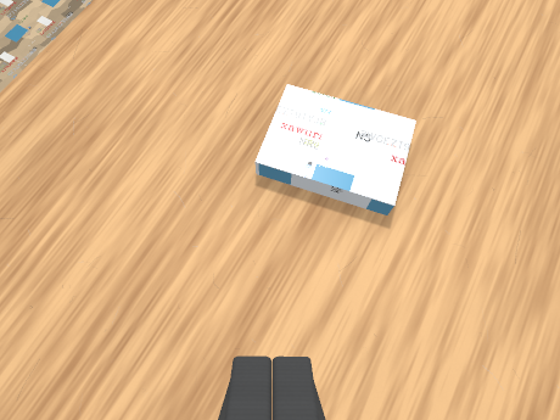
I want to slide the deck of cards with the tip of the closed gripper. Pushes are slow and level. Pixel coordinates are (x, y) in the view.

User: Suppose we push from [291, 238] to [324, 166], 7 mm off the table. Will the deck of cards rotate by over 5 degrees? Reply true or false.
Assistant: false
